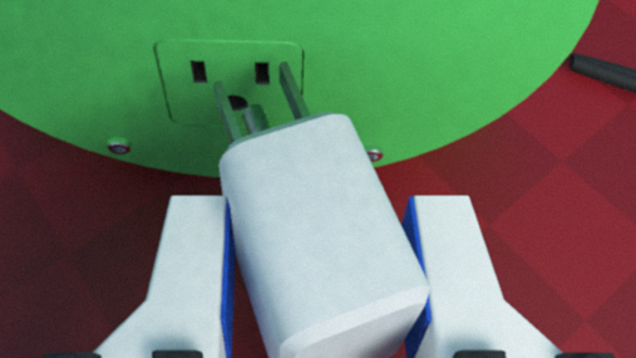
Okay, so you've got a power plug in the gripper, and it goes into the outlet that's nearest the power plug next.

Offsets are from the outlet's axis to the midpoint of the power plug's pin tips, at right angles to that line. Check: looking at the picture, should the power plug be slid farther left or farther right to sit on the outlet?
Farther left
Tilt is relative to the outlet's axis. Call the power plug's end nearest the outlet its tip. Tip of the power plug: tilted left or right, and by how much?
Left by 22°
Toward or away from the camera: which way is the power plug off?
Toward the camera
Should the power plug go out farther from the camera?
Yes
